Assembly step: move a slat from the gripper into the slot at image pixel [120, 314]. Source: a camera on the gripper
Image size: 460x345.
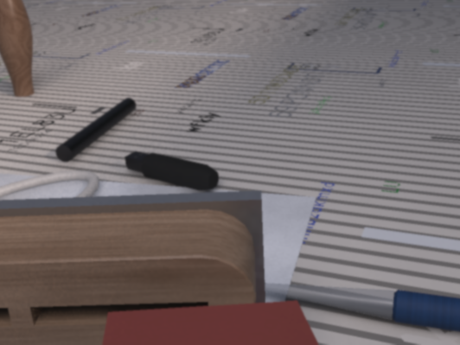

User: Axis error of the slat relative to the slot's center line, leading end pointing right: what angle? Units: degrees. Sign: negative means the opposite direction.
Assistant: -6
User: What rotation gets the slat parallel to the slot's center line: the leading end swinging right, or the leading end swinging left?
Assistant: Right
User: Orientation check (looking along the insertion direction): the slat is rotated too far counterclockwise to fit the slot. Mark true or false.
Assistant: False
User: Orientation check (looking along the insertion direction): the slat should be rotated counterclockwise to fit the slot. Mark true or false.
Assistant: True
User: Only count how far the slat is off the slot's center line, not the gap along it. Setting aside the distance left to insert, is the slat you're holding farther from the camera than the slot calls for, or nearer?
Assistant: Nearer
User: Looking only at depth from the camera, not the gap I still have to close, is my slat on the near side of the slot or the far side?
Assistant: It's on the near side.
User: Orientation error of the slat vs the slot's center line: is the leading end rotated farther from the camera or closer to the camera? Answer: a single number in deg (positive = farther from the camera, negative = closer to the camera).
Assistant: +12
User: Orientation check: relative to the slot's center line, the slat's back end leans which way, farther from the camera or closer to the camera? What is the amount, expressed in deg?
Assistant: 12° closer
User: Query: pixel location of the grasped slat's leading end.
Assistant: [204, 313]
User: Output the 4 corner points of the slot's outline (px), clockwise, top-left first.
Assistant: [29, 306], [208, 301], [209, 321], [33, 326]
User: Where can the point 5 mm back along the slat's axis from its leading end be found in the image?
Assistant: [206, 327]
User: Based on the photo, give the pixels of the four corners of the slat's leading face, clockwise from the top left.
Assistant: [108, 311], [296, 300], [296, 316], [109, 328]
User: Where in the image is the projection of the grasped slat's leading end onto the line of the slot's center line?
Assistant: [110, 343]
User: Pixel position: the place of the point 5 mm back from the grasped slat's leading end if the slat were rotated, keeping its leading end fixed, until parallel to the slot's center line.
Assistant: [202, 332]
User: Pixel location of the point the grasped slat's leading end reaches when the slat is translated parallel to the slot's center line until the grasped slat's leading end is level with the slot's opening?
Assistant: [207, 285]
